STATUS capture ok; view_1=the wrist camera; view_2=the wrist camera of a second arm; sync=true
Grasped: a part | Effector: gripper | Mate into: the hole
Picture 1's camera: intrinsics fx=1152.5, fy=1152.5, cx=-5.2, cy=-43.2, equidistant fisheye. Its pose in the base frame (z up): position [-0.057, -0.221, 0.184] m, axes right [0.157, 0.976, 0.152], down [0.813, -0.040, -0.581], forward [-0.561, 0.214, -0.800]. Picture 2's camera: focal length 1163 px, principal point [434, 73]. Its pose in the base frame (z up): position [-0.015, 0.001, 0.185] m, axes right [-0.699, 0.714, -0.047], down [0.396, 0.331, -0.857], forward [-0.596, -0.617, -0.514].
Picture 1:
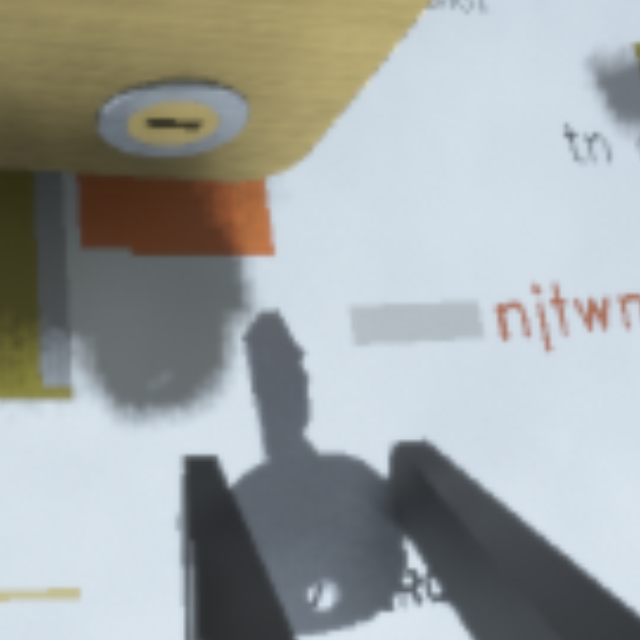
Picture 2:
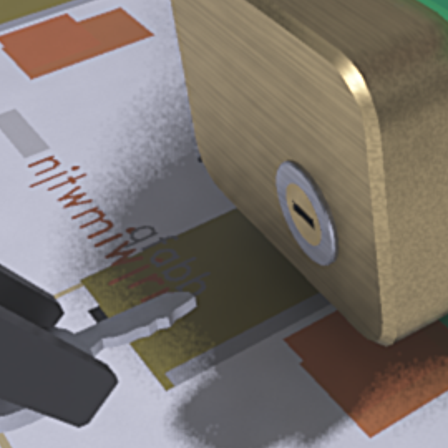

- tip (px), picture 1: [267, 312]
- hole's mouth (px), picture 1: [173, 123]
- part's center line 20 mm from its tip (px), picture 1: [293, 446]
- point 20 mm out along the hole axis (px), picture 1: [182, 246]
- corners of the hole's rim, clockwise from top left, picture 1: [147, 117], [204, 121], [198, 129], [142, 126]
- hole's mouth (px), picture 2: [303, 214]
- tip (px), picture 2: [192, 298]
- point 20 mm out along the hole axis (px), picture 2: [217, 253]
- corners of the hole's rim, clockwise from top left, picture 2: [291, 199], [313, 219], [315, 230], [293, 209]
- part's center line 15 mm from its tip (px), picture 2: [118, 331]
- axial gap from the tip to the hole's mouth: 30.6 mm
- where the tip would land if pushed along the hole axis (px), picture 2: [331, 233]
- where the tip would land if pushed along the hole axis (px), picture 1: [248, 122]
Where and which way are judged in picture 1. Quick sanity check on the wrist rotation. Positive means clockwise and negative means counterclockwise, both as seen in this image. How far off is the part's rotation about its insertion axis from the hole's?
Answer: -9°
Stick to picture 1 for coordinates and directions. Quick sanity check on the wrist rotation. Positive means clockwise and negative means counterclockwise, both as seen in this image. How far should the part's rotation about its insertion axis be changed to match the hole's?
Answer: 9°
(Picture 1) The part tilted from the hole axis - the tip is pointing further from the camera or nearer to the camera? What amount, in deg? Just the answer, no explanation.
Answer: further, 3°
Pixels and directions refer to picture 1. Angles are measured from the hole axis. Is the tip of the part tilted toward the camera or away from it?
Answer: away
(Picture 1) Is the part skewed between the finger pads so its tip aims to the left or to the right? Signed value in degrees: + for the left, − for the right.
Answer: 5
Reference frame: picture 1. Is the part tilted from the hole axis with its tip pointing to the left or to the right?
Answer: left
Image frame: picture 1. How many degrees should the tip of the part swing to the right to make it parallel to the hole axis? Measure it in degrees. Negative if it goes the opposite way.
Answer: 6
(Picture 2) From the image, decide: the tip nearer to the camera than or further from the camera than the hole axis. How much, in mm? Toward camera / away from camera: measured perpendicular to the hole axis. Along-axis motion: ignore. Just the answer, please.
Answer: nearer, 10.0 mm
